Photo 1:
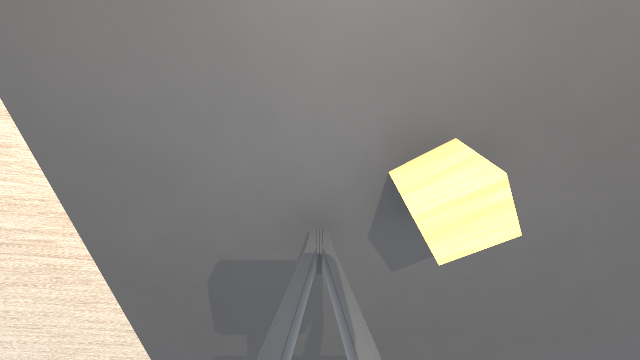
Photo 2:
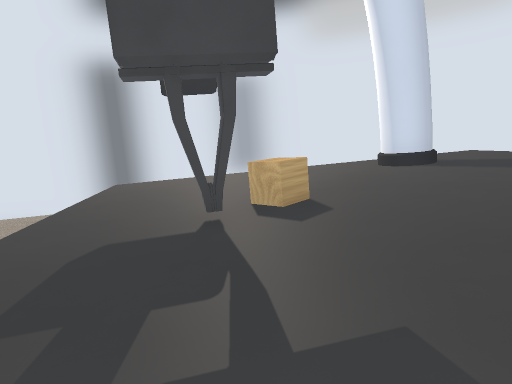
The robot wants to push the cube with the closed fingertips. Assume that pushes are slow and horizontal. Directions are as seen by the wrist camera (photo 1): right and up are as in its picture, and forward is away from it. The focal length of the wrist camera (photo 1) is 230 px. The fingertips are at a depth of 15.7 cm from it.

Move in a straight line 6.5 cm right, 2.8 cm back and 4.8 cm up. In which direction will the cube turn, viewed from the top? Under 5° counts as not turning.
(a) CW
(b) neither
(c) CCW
a
